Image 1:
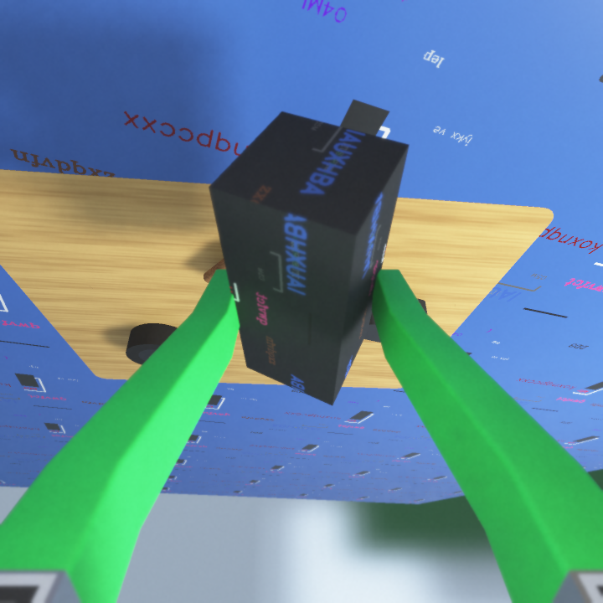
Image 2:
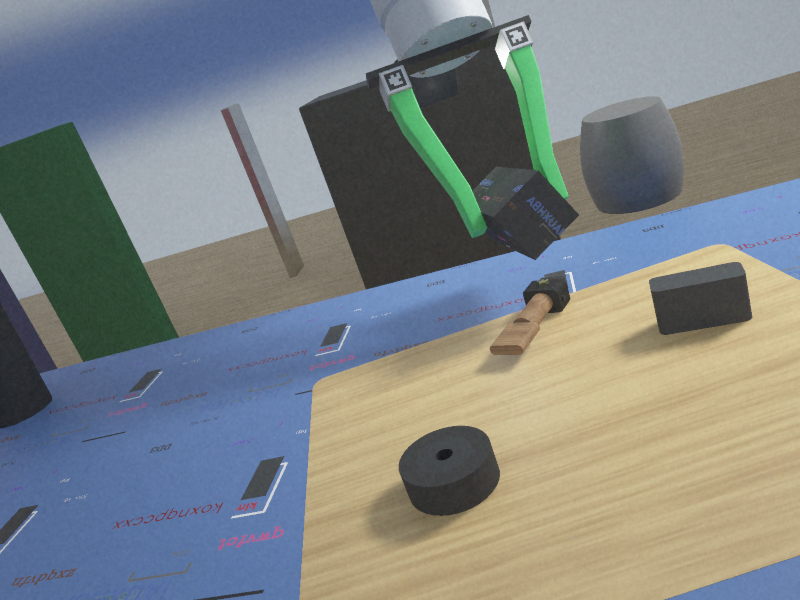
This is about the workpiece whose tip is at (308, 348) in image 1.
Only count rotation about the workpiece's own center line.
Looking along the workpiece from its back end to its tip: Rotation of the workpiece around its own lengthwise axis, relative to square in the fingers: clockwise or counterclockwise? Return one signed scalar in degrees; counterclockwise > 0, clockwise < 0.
-26

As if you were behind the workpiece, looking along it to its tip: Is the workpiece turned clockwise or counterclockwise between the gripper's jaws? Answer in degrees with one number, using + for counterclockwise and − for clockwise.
-26

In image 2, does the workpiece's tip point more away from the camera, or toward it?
Toward

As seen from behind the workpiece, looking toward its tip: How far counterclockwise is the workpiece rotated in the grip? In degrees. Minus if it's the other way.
-26
